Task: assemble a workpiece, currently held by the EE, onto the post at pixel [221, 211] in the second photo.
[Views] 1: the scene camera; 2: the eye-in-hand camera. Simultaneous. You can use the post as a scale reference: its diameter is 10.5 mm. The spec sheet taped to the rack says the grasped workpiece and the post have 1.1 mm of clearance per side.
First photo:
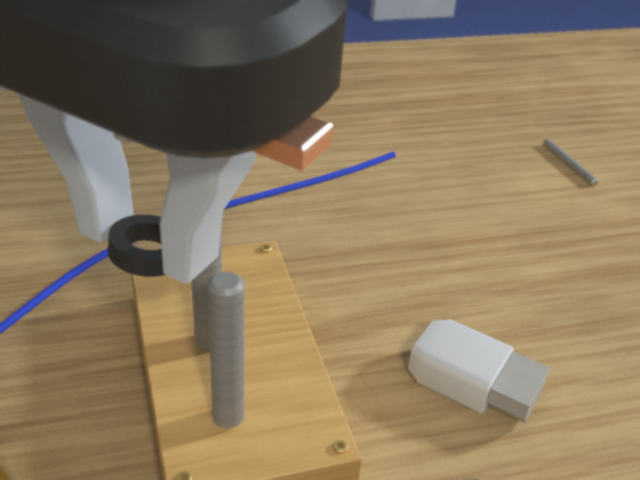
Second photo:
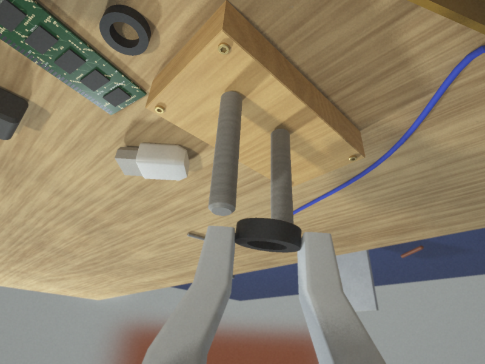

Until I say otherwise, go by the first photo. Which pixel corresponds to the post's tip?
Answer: (225, 280)
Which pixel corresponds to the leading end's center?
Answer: (146, 254)
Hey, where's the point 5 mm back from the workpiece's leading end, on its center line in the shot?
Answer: (148, 239)
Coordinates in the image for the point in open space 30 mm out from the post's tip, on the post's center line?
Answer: (224, 193)
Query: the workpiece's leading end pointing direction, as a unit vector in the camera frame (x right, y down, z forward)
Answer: [-0.20, 0.82, 0.54]
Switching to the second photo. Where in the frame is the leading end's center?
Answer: (268, 226)
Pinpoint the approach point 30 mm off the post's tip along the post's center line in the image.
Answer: (214, 295)
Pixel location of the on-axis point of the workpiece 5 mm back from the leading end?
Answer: (267, 242)
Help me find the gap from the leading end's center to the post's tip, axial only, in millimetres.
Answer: 10.4 mm
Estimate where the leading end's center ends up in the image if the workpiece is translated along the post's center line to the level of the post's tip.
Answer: (268, 198)
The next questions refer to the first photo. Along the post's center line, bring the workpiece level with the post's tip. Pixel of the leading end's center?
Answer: (149, 282)
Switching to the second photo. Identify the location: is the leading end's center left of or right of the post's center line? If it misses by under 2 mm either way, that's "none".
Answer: right
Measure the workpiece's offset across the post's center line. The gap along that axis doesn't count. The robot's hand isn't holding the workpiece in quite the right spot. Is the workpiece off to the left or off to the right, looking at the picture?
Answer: It's off to the right.
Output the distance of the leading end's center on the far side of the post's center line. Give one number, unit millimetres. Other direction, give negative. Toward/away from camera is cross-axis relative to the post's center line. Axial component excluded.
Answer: -13.0
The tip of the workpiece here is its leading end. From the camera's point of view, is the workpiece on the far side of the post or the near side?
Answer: The near side
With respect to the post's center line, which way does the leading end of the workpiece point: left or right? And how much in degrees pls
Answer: right, 5 deg
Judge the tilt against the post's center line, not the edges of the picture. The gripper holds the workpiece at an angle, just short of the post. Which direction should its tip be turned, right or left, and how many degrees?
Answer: Left, 5 degrees
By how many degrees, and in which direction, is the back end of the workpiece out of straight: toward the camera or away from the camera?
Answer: 8°, away from the camera
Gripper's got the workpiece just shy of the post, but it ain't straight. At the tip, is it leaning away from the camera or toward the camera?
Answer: Toward
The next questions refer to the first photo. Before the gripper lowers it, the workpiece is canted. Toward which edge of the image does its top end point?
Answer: Right
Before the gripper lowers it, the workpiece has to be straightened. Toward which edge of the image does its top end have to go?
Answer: Left
